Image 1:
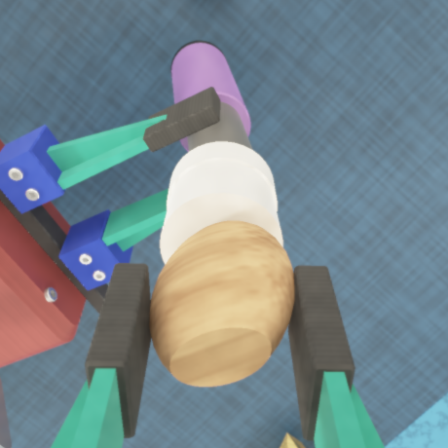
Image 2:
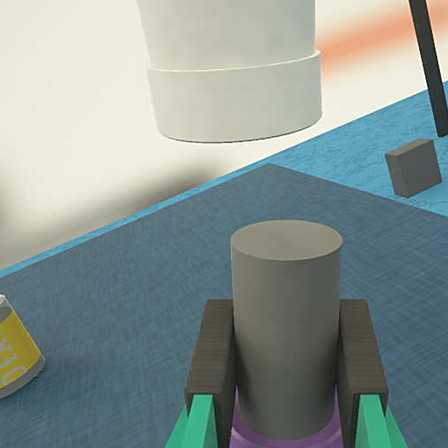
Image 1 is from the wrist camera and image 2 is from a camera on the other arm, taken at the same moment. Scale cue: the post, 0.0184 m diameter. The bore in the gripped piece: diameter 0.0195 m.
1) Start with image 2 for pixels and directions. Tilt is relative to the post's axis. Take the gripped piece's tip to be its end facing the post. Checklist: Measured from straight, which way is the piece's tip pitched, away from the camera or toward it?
The tip is pitched 5° away from the camera.
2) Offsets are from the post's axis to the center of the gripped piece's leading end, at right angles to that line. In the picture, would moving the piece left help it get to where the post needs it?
No
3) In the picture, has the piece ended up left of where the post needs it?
Yes
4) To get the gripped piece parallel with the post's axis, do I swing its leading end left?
yes
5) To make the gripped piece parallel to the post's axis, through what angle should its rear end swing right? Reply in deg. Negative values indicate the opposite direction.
4
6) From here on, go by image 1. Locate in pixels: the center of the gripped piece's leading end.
(222, 189)
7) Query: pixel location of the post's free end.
(226, 175)
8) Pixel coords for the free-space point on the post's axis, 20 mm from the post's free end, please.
(235, 213)
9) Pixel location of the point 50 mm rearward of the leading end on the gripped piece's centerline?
(220, 337)
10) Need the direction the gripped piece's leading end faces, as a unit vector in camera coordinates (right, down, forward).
[0.01, -0.51, 0.86]
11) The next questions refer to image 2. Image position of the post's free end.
(286, 238)
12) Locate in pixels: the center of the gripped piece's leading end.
(240, 120)
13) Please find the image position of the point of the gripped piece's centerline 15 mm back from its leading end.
(228, 9)
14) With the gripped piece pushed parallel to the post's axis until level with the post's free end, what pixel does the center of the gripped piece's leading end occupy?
(244, 238)
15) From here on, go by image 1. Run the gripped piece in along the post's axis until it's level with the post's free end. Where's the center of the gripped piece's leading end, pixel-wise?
(214, 155)
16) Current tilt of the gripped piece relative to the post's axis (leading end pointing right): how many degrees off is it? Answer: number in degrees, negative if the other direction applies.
6
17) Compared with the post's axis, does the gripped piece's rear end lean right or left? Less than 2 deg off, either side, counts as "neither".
left
